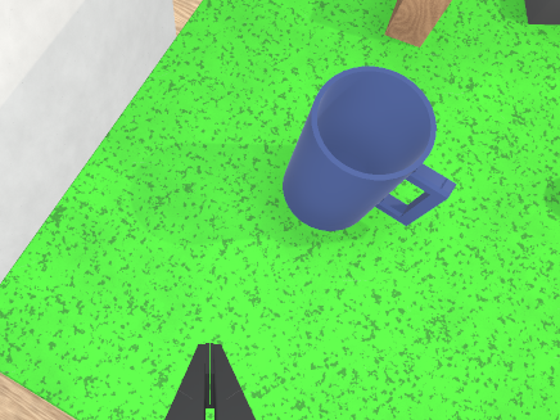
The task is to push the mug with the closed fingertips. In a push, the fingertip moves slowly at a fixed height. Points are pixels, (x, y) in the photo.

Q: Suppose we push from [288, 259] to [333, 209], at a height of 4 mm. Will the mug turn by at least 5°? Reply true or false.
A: true
